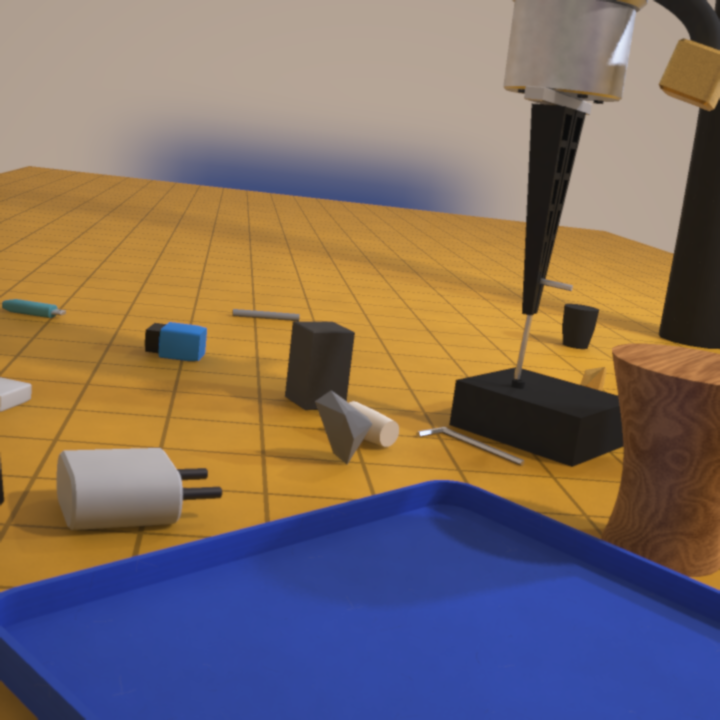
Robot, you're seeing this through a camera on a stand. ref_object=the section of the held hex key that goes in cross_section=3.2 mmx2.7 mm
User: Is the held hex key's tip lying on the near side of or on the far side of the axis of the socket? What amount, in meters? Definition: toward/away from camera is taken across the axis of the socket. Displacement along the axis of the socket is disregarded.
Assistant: Unclear from this view: somewhere between 0.0070 m to the near side and 0.0030 m to the far side. I'd look again from closer, or from another side.

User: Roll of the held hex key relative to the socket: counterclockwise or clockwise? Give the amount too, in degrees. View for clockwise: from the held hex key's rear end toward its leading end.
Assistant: Unclear from this view: probably between 18 deg clockwise and 57 deg counterclockwise. A closer look or another angle would help.
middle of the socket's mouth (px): (518, 380)
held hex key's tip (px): (516, 378)
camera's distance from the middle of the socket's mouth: 51.4 cm
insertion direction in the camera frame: [-0.12, 0.97, 0.23]
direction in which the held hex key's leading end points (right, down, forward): [-0.16, 0.96, 0.23]
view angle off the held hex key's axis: 77 deg
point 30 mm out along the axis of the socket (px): (528, 323)
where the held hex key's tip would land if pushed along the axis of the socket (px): (516, 381)
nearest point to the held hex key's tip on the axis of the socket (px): (519, 378)
